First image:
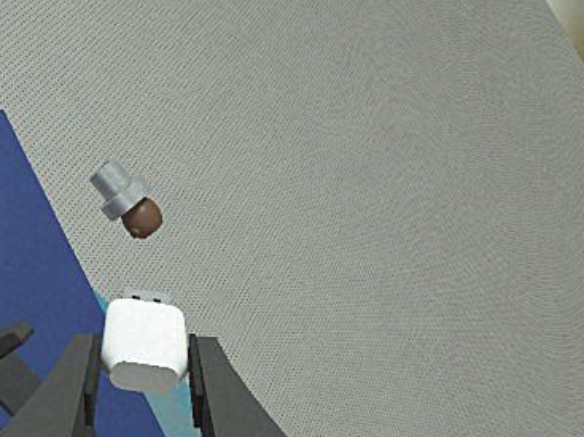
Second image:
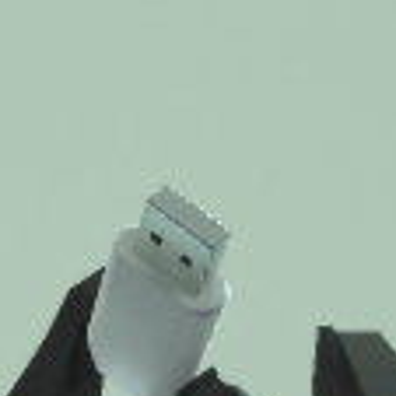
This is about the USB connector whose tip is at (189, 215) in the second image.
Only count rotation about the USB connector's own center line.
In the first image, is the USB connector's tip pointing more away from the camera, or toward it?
away
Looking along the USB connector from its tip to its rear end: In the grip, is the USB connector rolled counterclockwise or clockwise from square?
counterclockwise
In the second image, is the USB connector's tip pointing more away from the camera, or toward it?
toward
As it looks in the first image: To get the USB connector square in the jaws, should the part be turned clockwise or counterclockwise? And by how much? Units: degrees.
counterclockwise, 8°
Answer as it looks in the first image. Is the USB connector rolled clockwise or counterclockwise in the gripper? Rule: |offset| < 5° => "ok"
clockwise
